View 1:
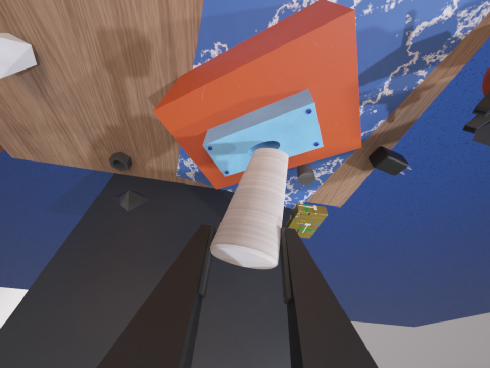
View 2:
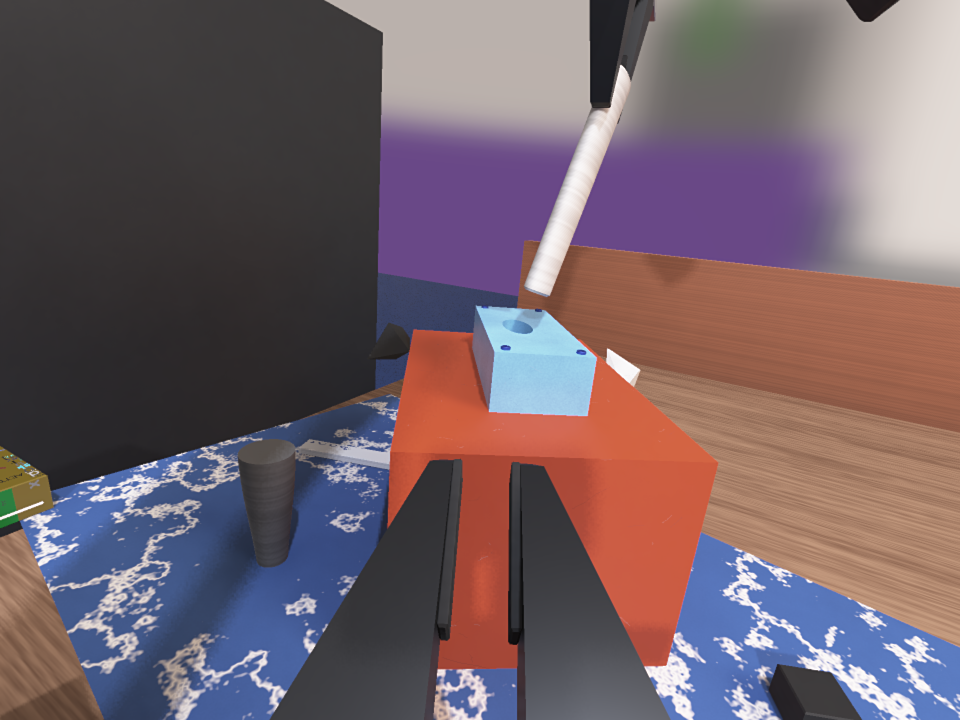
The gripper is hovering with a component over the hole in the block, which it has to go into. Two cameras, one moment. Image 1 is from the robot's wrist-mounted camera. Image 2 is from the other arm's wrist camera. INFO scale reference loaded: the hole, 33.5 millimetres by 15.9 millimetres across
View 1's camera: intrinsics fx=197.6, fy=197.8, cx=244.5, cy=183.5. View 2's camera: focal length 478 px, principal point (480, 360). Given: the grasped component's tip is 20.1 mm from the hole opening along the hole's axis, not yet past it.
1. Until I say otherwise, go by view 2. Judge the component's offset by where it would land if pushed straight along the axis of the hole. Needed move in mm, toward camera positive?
-7.5 mm
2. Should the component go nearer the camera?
No
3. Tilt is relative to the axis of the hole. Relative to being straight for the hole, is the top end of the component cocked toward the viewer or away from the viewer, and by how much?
Away from the viewer, 7°
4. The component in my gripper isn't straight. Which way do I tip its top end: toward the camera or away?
Toward the camera.
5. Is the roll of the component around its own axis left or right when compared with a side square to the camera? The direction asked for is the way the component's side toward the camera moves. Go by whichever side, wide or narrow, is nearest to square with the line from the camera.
left
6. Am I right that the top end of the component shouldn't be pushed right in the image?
Yes
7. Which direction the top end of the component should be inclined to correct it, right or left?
It should be inclined to the left.
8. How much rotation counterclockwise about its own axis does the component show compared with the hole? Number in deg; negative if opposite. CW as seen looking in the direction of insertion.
-25
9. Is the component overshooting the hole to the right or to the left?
right
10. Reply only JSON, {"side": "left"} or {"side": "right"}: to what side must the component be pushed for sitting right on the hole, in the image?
{"side": "left"}
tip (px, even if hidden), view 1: (270, 154)
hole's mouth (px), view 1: (263, 149)
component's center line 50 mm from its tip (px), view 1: (262, 185)
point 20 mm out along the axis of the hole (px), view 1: (263, 162)
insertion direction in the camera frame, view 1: [0.05, -0.72, 0.69]
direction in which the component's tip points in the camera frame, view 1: [0.22, -0.54, 0.81]
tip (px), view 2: (536, 293)
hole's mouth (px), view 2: (517, 326)
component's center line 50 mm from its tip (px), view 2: (573, 197)
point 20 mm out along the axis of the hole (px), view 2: (521, 289)
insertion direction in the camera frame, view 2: [-0.08, 0.95, 0.29]
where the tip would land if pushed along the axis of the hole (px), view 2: (531, 330)
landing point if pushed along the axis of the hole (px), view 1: (270, 141)
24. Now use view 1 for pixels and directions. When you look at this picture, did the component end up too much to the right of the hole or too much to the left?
right
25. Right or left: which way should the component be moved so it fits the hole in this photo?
left
